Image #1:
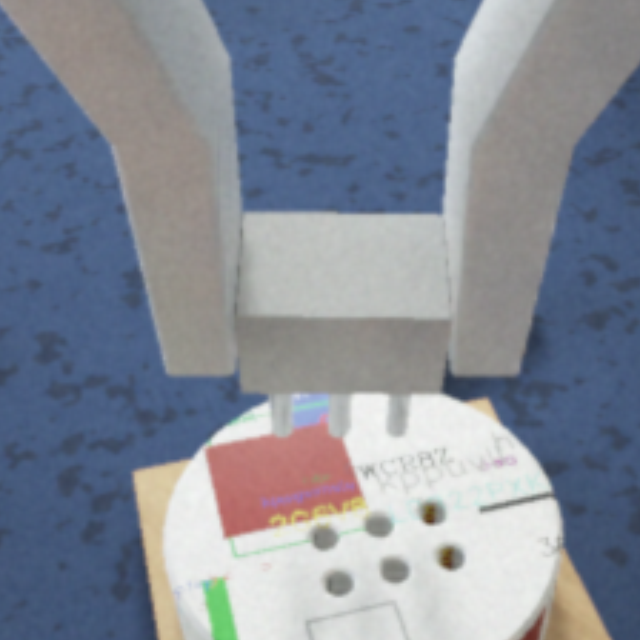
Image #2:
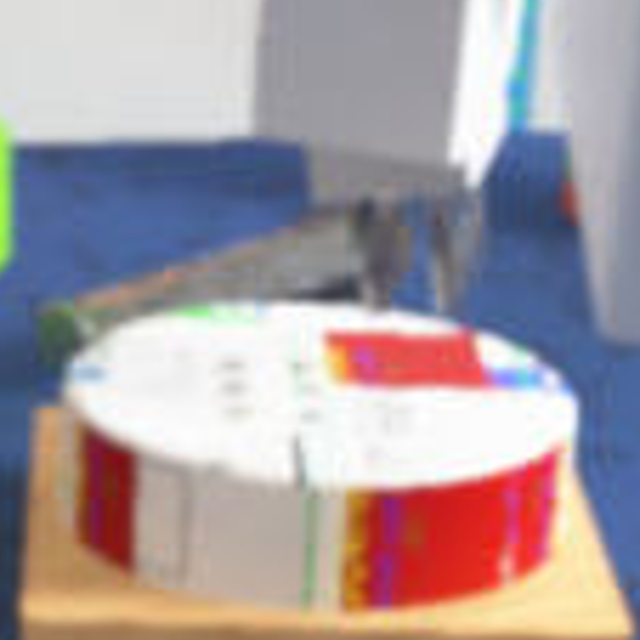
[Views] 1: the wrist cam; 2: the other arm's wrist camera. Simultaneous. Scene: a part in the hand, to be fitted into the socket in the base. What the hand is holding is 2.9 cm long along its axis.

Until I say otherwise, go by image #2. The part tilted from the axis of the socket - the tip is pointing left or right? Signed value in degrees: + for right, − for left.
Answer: 10

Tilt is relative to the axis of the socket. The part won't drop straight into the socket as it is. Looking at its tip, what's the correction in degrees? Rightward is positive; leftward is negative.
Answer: -10°

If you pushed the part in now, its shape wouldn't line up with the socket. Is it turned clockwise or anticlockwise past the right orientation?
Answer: It's turned clockwise past it.

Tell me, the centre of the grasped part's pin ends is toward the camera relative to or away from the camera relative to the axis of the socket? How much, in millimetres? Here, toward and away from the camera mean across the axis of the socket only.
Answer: away, 4 mm

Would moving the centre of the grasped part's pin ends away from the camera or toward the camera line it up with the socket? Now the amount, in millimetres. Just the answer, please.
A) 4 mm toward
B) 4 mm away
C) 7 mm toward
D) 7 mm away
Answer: A

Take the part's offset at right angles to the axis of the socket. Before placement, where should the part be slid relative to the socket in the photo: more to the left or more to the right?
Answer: It should be slid more to the left.

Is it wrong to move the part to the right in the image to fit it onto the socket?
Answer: Yes

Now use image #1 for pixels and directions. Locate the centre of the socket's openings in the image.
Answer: (387, 546)

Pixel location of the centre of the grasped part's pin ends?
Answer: (339, 404)

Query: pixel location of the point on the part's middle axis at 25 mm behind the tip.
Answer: (342, 288)

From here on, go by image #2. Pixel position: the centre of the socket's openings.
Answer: (264, 388)

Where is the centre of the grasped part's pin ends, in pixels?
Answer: (426, 286)

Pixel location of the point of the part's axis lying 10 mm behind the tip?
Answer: (416, 200)

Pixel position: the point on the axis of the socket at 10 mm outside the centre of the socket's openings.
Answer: (269, 302)

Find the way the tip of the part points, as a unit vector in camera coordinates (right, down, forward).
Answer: [0.14, 0.92, 0.36]

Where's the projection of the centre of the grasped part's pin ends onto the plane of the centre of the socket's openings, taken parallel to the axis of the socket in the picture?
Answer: (419, 386)

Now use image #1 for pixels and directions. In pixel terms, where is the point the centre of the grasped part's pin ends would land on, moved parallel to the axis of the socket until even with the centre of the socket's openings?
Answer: (341, 459)

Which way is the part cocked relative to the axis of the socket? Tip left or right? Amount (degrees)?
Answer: left, 3°
